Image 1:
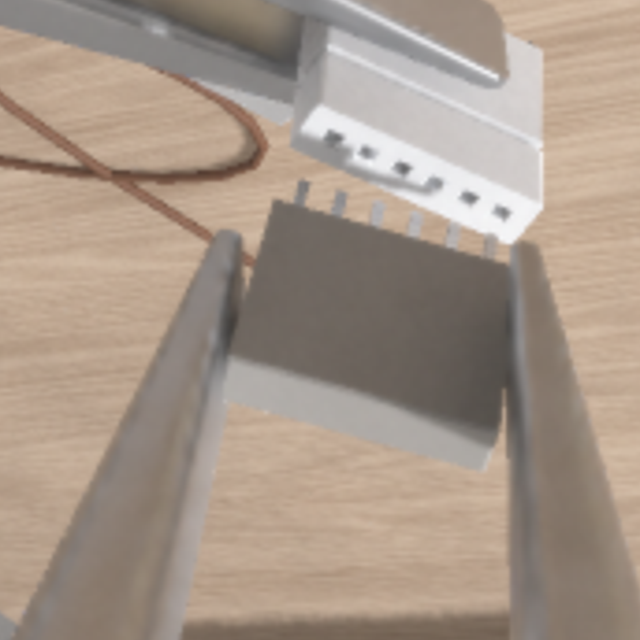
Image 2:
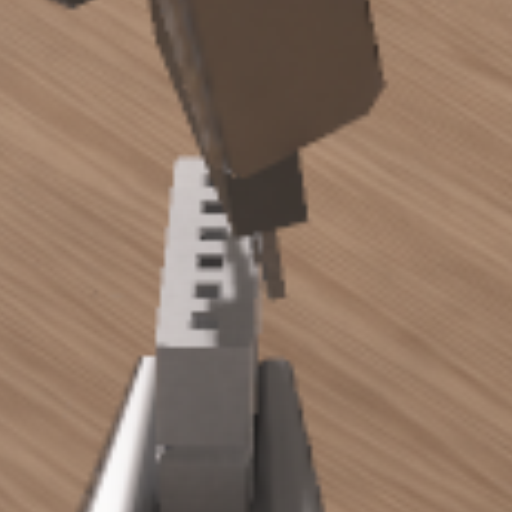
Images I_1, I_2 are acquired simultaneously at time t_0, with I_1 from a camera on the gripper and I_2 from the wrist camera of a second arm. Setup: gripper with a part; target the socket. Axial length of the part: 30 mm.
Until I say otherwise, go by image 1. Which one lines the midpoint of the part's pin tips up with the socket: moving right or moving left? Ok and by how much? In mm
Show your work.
Tip at [397, 211], socket at [417, 176]
Gap along the axis ≈ 3.3 mm
Pushed straight in, it lands at [399, 187]
Its miss has a component of 17.3 px left
Scale that way ≈ 11.04 px/mm
Offset = 17.3 / 11.04 = 1.6 mm
Answer: Right, 1.6 mm

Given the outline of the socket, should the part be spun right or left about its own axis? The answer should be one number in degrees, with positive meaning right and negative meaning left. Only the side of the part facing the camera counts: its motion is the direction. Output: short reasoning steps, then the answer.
Across its tip, its midline runs from [298, 183] to [496, 239]
Matched to the socket, that would run from [308, 162] to [485, 259]
So it's rolled about 15° left
Answer: 15

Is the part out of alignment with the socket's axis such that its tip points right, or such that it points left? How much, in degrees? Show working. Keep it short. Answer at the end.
Tip at [397, 211]
30 mm back along its center line: [357, 415]
If it were straight, that would be at [381, 468]
The difference has a component of 27.1 px left
At about 12.69 px/mm, that's 27.1 / 12.69 = 2.1 mm
Its back end leans asin(2.1 / 30) = 4° that way, so its tip points right
Answer: Right, 4°

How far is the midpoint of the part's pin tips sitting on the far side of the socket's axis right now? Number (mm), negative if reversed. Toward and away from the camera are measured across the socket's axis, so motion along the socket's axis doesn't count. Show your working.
Image 1: tip at [397, 211], socket at [417, 176]
Image 2: tip at [241, 210], socket at [211, 247]
Let g be the gap along the axis, d the offset away from image 1's camera, and s the offset to the right in image 1
s ≈ -1.6 mm
In image 1 it looks 3.2 mm out along the axis: 0.67 g + 0.74 d = 3.2
In image 2 it looks 1.9 mm across the axis (right is positive): 0.91 d - 0.42 s = 1.9
Solving: g = 3.3 mm, d = 1.3 mm
Answer: 1.3

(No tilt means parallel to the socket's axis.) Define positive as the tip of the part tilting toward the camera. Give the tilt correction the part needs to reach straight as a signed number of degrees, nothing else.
11

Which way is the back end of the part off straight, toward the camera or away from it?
Toward the camera, by 11°.

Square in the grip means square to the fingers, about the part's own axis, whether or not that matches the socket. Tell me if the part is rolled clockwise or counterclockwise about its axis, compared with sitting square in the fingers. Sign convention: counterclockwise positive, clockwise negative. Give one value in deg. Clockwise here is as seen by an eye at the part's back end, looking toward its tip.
-14

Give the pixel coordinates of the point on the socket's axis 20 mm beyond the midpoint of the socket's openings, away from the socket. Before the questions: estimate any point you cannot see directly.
[408, 336]

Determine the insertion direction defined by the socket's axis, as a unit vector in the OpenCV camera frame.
[0.06, -0.69, 0.72]

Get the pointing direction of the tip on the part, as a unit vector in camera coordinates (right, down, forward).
[0.13, -0.54, 0.83]

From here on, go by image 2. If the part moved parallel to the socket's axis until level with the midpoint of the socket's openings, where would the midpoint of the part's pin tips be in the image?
[241, 254]

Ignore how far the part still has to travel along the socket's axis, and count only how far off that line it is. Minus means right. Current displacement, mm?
-1.9 mm

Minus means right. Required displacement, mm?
1.9 mm
